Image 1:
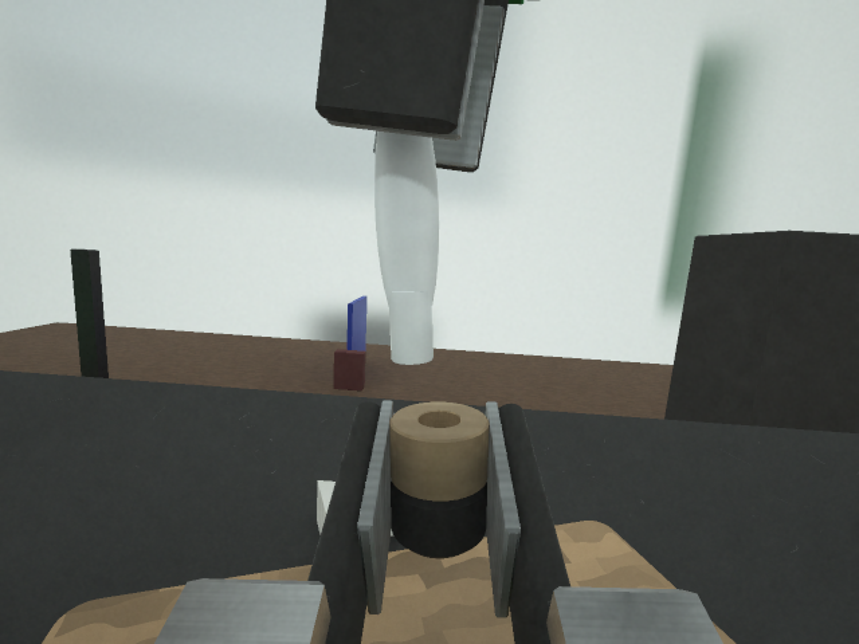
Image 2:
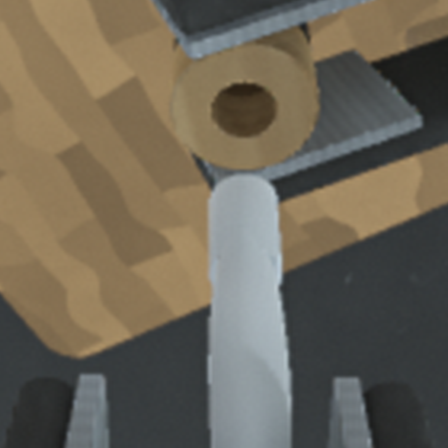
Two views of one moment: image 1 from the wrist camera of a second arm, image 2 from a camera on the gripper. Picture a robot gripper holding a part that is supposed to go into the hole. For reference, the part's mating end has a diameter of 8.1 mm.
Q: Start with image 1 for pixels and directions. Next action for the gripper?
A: Move the part 5 mm right and 1 mm to the near side. Then slide it straight in.
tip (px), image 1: (412, 359)
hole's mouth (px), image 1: (439, 418)
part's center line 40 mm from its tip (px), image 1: (404, 139)
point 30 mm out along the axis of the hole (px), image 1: (440, 261)
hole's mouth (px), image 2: (244, 111)
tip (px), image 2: (243, 198)
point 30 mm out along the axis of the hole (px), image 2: (250, 267)
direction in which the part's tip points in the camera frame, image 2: [0.02, -0.63, 0.78]
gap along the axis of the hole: 11 mm
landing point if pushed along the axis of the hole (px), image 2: (241, 146)
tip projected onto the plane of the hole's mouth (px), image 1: (412, 415)
